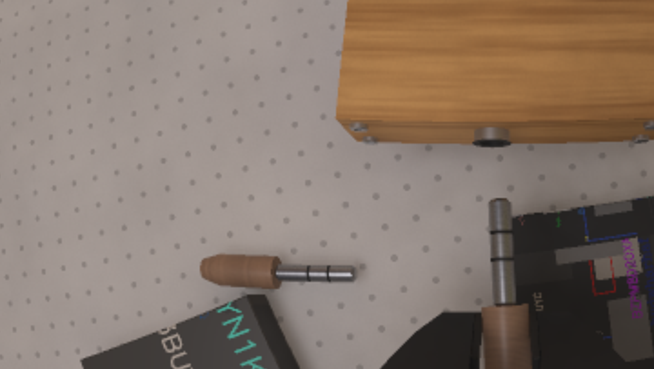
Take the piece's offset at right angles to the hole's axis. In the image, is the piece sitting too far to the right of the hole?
Yes
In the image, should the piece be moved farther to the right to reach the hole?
No
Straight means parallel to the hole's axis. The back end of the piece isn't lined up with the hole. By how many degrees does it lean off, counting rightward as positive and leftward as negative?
+3°
